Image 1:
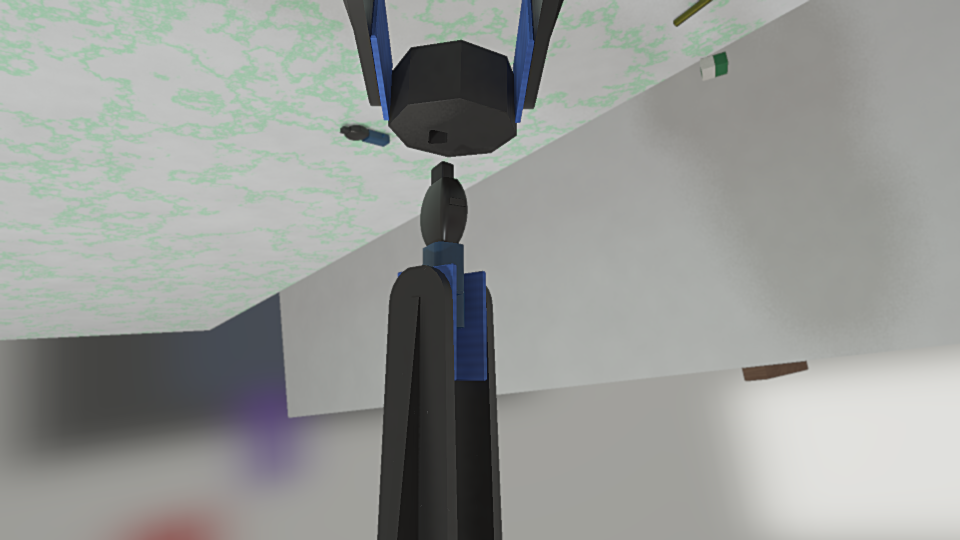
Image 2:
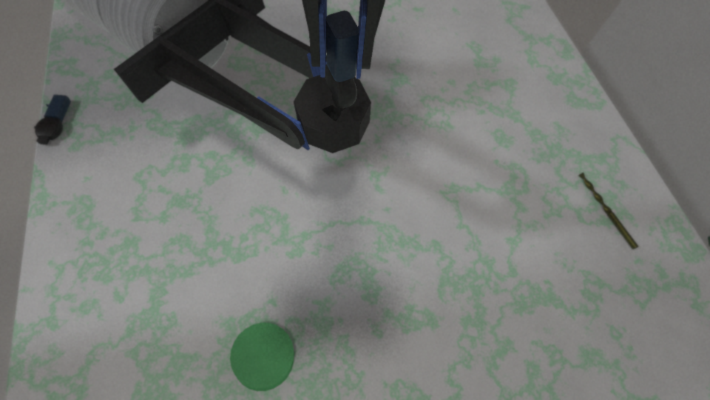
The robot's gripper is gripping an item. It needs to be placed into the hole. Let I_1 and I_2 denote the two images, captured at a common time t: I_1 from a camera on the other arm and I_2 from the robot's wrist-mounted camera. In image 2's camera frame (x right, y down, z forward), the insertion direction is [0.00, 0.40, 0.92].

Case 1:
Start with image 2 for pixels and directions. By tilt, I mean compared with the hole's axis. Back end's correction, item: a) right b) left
b
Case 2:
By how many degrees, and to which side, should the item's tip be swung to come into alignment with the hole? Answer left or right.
3 degrees, right
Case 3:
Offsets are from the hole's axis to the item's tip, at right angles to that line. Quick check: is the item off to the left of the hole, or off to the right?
It's off to the right.
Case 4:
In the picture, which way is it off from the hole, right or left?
right
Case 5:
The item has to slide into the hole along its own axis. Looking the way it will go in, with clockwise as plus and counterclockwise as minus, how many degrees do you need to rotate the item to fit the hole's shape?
-21°
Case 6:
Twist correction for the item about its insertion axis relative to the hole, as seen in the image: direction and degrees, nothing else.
counterclockwise 21°
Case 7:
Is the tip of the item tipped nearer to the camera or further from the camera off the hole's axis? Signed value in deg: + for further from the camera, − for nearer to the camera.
0
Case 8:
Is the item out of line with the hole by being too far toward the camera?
Yes
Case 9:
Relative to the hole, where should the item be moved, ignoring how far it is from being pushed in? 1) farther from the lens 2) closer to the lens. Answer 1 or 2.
1
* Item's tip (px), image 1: (443, 166)
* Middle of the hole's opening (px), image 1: (438, 137)
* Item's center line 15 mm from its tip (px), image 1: (443, 218)
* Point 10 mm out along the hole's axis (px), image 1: (437, 171)
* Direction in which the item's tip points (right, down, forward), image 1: [-0.01, -0.98, 0.19]
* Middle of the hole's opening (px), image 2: (332, 112)
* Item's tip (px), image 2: (339, 104)
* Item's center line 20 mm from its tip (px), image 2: (340, 73)
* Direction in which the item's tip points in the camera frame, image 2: [-0.05, 0.39, 0.92]
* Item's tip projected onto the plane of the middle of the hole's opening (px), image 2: (340, 113)
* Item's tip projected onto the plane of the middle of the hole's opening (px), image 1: (444, 142)
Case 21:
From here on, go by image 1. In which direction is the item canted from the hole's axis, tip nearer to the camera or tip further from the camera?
Nearer
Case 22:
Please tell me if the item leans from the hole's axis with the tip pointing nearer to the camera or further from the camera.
Nearer
